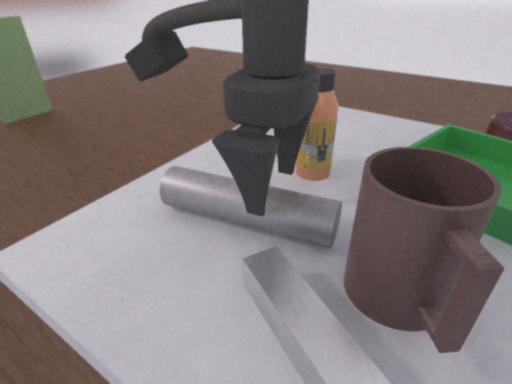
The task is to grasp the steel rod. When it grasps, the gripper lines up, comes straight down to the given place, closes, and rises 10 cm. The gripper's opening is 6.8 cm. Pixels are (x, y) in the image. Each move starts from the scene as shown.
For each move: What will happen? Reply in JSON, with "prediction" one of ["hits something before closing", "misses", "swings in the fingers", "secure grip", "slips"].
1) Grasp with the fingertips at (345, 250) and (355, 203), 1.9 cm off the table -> {"prediction": "hits something before closing"}
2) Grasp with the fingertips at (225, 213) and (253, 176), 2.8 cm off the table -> {"prediction": "slips"}
